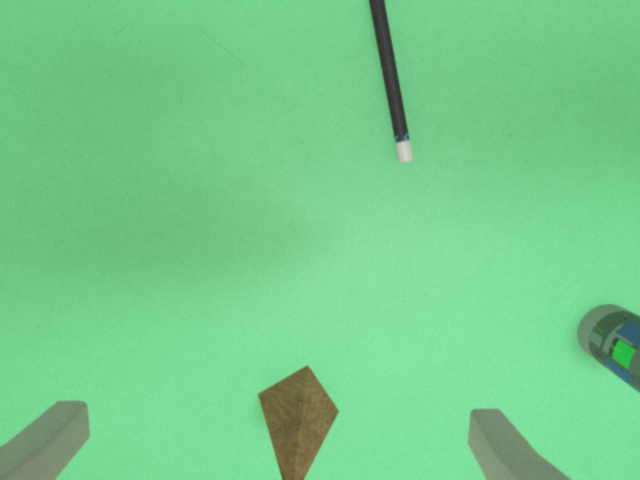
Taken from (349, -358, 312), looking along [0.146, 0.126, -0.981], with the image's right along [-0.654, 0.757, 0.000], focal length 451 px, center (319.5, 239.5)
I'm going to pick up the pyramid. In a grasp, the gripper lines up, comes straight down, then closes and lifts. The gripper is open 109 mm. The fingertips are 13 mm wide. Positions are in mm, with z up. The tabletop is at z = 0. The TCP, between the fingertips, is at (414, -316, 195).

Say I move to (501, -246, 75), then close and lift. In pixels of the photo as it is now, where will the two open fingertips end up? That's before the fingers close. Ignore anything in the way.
(203, 470) and (386, 474)

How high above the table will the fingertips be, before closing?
75 mm

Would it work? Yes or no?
Yes
